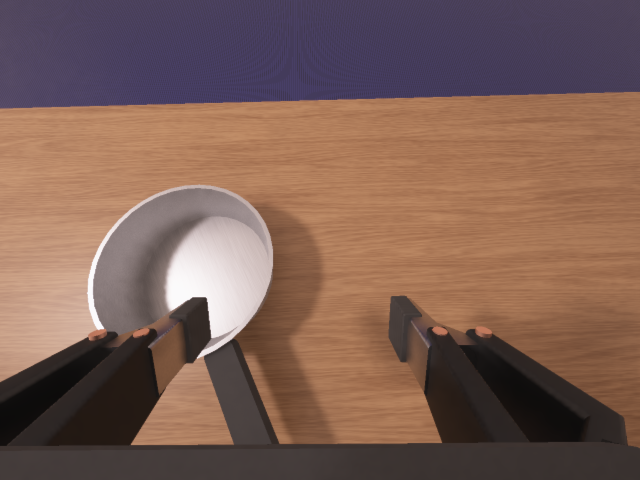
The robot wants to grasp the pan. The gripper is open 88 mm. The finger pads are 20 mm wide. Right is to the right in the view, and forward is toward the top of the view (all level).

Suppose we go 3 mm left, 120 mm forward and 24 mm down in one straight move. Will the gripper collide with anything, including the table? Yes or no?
No
